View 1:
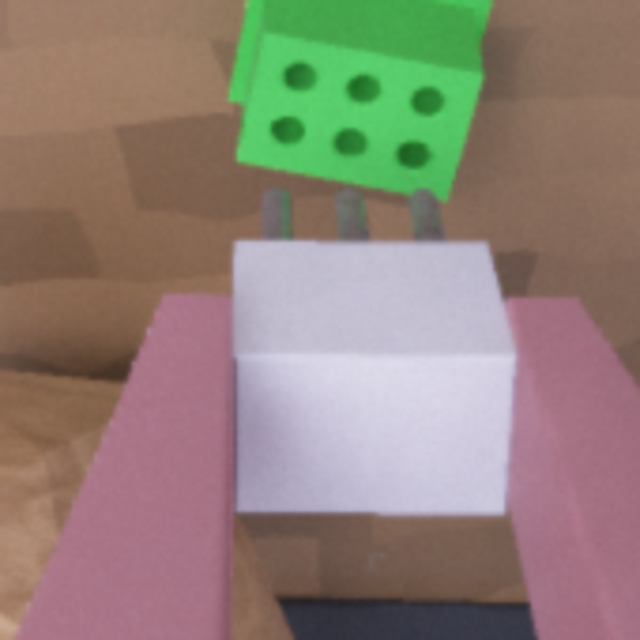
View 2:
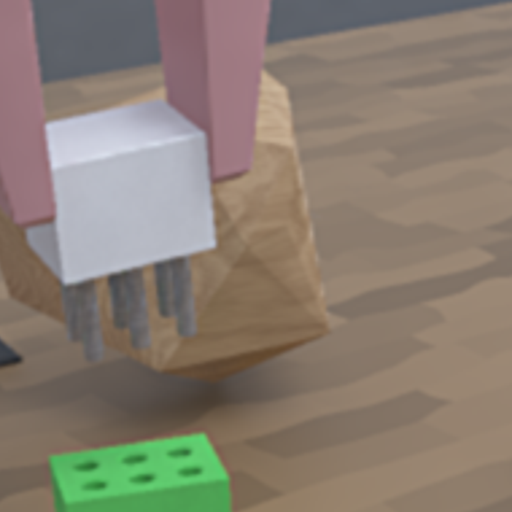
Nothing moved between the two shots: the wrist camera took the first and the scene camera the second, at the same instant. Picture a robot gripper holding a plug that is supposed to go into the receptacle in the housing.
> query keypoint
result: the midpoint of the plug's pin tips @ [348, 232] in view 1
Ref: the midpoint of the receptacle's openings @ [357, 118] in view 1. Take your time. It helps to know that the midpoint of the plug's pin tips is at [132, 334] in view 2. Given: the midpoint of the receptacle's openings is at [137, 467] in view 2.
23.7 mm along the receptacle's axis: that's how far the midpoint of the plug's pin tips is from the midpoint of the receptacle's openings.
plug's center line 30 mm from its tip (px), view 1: [368, 403]
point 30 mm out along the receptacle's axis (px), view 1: [357, 272]
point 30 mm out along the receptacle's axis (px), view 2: [121, 298]
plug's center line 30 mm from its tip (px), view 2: [111, 161]
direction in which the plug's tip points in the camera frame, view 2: [0.03, 0.83, 0.55]
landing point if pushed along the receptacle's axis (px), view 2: [144, 467]
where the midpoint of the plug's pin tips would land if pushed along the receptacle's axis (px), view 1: [349, 115]
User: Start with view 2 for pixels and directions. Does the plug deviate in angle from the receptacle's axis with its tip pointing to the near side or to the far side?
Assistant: far side
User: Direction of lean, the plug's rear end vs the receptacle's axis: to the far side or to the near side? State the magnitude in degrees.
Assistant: near side, 7 degrees
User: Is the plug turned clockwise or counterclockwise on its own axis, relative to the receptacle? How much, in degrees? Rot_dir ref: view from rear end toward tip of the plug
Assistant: counterclockwise, 10 degrees
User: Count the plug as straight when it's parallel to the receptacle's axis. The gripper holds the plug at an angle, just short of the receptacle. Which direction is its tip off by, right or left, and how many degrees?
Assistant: Right, 2 degrees
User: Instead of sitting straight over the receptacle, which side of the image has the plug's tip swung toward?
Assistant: Right
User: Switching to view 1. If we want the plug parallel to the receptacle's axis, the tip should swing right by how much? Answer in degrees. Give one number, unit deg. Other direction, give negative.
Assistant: 4
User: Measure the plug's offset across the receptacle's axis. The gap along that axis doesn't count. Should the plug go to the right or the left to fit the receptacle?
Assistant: It should go to the right.
